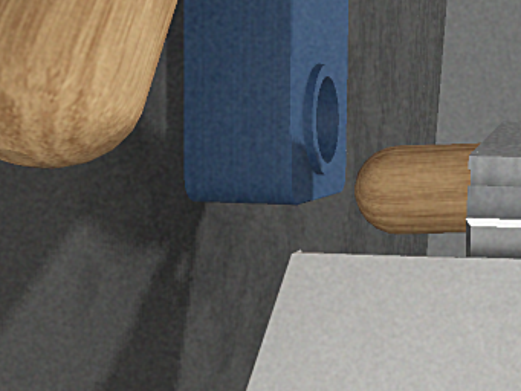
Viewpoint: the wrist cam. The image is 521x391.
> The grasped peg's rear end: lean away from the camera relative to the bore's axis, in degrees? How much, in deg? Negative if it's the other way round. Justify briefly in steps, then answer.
If it were straight, the grasped peg would be seen about 78° from end-on
It's seen about 79° from end-on
Its rear end leans 79 - 78 = 1° away from the camera, so its leading end points towards the camera
Answer: +1

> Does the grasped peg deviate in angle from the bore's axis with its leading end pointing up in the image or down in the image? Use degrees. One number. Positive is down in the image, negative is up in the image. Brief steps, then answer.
Leading end at (356, 191)
20 mm back along its center line: (447, 188)
If it were straight, that would be at (447, 194)
The difference has a component of 5.8 px up in the image
At about 4.56 px/mm, that's 5.8 / 4.56 = 1.3 mm
Its rear end leans asin(1.3 / 20) = 4° that way, so its leading end points down in the image
Answer: +4

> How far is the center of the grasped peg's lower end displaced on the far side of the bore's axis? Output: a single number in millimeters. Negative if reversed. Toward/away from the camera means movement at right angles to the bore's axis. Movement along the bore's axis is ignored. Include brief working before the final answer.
Leading end at (356, 191), bore at (328, 120)
Gap along the axis ≈ 8.7 mm
Pushed straight in, it lands at (315, 190)
Its miss has a component of 11.1 px towards the camera
Scale that way ≈ 1.21 px/mm
Offset = 11.1 / 1.21 = 9.2 mm
Answer: -9.2

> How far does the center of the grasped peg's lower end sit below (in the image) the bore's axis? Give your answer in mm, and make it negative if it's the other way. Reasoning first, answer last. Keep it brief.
Leading end at (356, 191), bore at (328, 120)
Gap along the axis ≈ 8.7 mm
Pushed straight in, it lands at (315, 190)
Its miss has a component of 70.4 px down in the image
Scale that way ≈ 4.44 px/mm
Offset = 70.4 / 4.44 = 15.9 mm
Answer: +15.9
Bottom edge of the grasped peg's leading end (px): (356, 200)
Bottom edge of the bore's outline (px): (327, 163)
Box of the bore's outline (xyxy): [316, 76, 338, 162]
